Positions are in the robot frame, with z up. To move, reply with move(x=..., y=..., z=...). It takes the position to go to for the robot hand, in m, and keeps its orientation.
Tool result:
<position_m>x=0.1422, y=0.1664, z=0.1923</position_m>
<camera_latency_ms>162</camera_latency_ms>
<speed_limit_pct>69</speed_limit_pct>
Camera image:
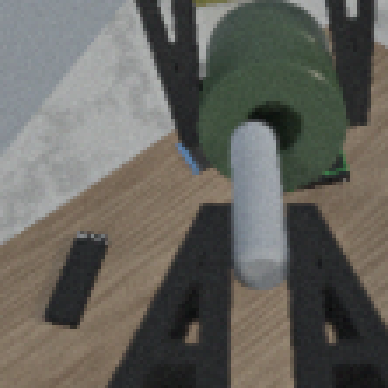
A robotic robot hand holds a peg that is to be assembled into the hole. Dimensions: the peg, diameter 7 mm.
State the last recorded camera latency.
162 ms
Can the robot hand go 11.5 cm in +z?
move(x=0.1422, y=0.1664, z=0.3073)
